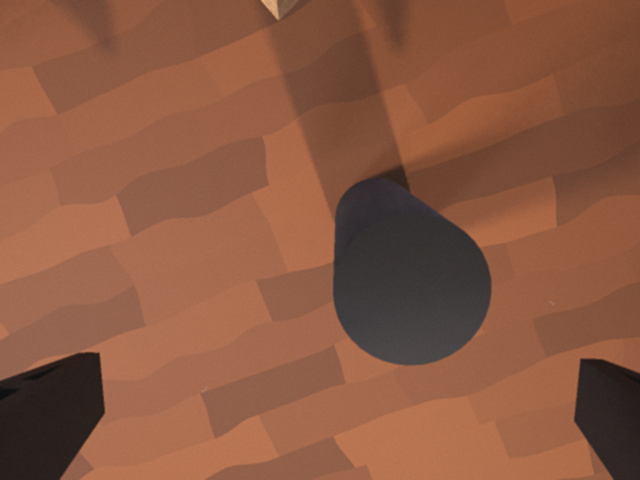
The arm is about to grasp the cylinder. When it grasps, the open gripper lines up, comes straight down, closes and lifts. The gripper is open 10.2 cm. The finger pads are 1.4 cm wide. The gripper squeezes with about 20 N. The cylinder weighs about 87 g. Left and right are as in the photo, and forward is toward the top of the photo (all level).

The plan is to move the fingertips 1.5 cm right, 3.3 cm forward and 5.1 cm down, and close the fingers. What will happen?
It's held firmly, and lifts cleanly.

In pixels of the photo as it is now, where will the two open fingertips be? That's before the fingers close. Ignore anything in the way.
[219, 205] and [560, 206]

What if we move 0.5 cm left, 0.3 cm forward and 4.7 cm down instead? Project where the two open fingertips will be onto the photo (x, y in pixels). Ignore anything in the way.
[155, 303] and [489, 306]

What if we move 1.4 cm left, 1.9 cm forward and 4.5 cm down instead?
[117, 254] and [462, 256]

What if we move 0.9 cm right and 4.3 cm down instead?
[197, 316] and [541, 320]

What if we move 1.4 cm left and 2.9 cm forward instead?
[27, 253] and [522, 256]

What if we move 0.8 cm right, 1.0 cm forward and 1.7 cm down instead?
[160, 313] and [580, 318]

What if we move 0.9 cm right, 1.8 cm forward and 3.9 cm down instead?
[191, 259] and [552, 262]
